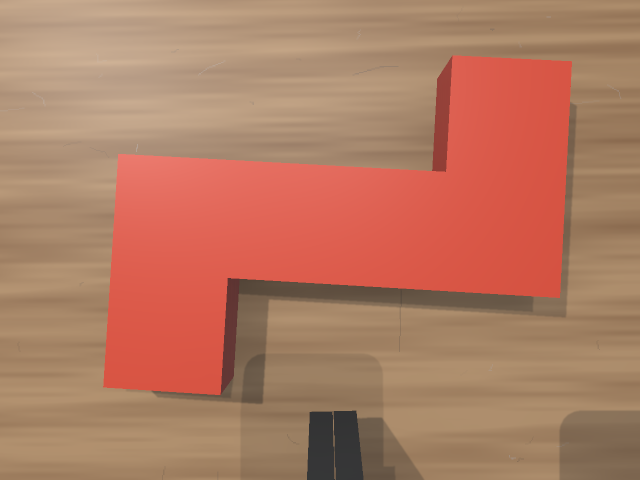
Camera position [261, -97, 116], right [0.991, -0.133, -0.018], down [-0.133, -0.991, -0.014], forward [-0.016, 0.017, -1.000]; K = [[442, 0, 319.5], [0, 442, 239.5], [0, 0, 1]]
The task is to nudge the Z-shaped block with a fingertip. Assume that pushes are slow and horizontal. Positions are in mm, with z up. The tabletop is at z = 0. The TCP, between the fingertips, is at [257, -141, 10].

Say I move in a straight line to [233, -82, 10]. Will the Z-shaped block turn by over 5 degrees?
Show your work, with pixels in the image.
The push goes from [333, 431] to [202, 197].
In the image, it goes mostly up.
The center of mass is at [336, 226].
The push's line passes left of the center of mass.
Pushing up, left of the center of mass, turns it clockwise.
Answer: Yes
